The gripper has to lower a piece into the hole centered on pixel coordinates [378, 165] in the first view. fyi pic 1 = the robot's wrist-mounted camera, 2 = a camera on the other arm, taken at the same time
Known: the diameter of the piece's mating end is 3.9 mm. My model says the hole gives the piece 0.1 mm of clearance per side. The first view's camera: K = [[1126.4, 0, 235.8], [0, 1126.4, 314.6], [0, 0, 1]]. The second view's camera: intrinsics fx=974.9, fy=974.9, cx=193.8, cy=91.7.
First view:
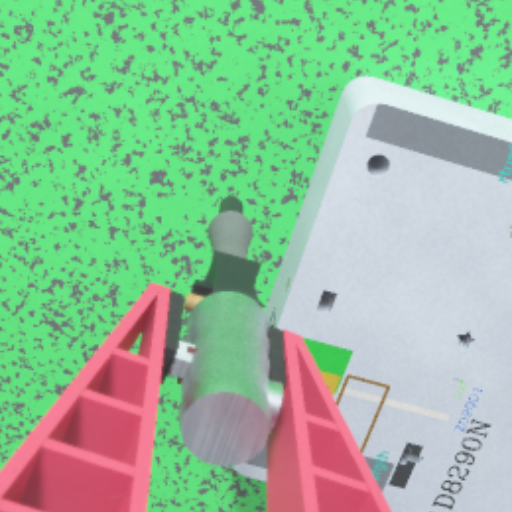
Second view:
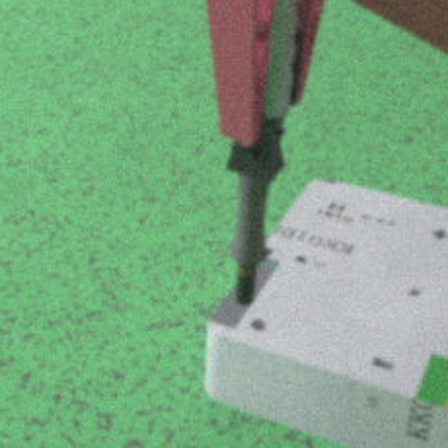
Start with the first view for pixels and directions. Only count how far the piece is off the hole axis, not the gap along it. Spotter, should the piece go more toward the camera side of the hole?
No

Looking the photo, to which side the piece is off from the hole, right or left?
Left
